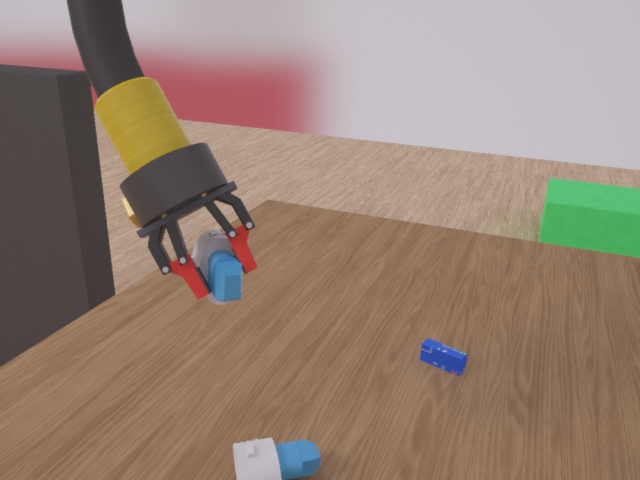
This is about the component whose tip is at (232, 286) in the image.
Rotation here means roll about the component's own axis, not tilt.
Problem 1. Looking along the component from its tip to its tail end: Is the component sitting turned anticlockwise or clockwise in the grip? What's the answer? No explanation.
Clockwise
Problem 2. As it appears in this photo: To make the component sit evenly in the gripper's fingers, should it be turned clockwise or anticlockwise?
Anticlockwise
